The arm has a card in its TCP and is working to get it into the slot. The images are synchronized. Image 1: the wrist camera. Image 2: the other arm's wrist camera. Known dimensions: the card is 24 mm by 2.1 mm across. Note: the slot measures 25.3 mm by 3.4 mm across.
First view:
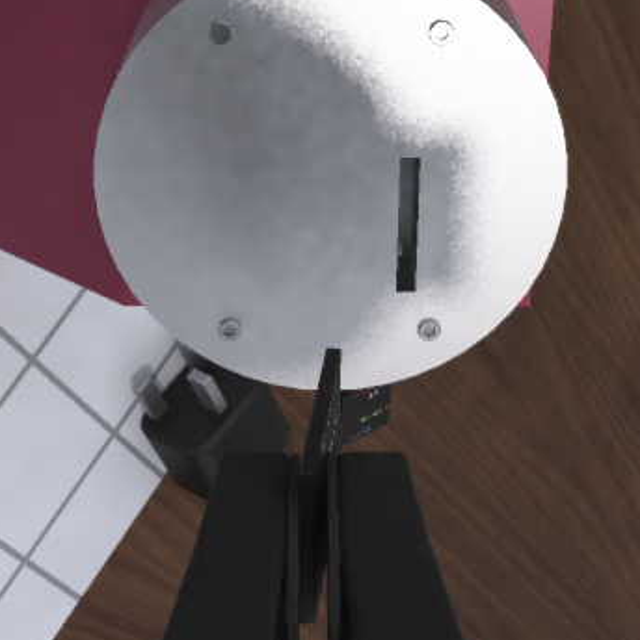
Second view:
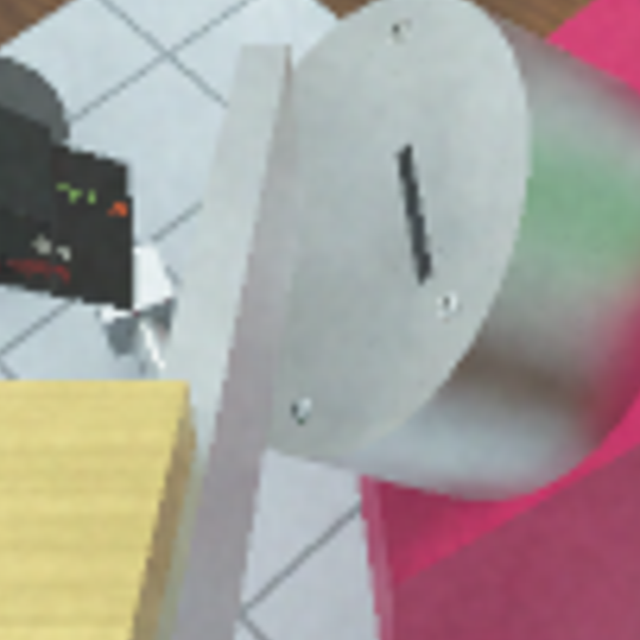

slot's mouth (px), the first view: x=407, y=226
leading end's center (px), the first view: x=333, y=418
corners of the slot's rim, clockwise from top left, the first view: x=400, y=157, x=420, y=157, x=415, y=291, x=396, y=291
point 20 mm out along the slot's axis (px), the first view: x=415, y=276
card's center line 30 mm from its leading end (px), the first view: x=308, y=541
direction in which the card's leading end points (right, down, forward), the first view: [0.12, -0.45, 0.89]
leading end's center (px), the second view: x=130, y=235
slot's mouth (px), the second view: x=414, y=212
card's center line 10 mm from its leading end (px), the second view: x=64, y=220
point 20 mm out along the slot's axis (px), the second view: x=315, y=173
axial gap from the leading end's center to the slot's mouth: 0.044 m
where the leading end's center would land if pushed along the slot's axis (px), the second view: x=368, y=313
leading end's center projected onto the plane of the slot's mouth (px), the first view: x=330, y=285
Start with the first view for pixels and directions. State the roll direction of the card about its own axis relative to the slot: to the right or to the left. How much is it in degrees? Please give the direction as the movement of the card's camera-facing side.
0°
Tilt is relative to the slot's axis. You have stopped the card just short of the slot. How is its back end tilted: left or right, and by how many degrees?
Left, 7°
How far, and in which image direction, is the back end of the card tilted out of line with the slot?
7° to the left
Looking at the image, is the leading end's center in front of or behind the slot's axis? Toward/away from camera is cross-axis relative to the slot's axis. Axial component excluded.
behind
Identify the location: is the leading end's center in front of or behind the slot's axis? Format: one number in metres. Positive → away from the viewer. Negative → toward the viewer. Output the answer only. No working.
0.010
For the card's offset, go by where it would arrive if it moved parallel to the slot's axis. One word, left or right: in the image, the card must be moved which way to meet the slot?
right
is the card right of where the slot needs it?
no
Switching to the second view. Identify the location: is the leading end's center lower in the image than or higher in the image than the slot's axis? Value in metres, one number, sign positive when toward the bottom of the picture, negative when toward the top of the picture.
0.017
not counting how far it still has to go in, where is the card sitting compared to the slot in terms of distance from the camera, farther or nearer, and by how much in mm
farther, 2 mm
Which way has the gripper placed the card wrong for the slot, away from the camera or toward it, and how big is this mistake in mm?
Away from the camera, 2 mm.
